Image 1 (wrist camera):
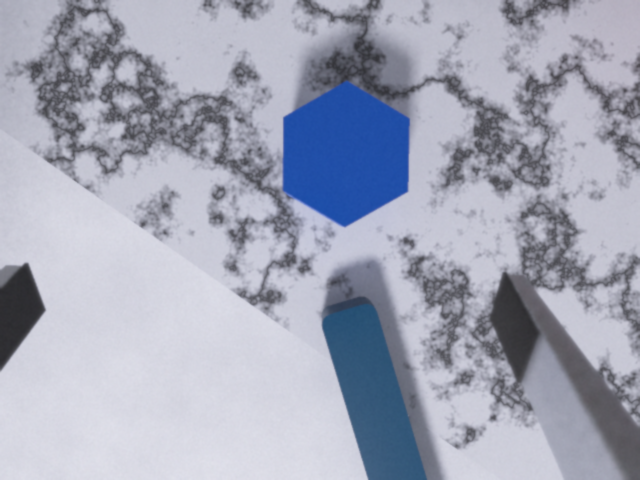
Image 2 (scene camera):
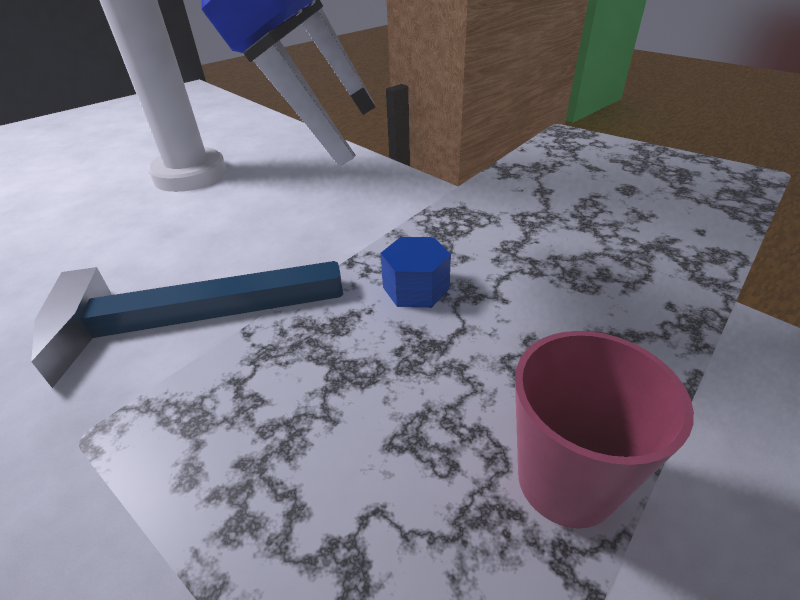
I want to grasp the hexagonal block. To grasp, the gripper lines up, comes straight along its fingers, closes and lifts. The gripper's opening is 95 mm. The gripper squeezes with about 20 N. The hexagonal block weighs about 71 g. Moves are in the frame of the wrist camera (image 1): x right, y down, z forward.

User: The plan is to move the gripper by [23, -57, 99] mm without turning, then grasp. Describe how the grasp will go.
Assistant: It's held firmly, and lifts cleanly.

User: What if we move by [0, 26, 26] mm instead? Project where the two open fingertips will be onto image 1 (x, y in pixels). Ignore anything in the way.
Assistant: [97, 375] and [458, 382]

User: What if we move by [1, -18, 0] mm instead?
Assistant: [43, 201] and [500, 211]

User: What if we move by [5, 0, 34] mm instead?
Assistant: [129, 274] and [470, 281]

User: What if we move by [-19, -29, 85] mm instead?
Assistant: [119, 189] and [366, 194]
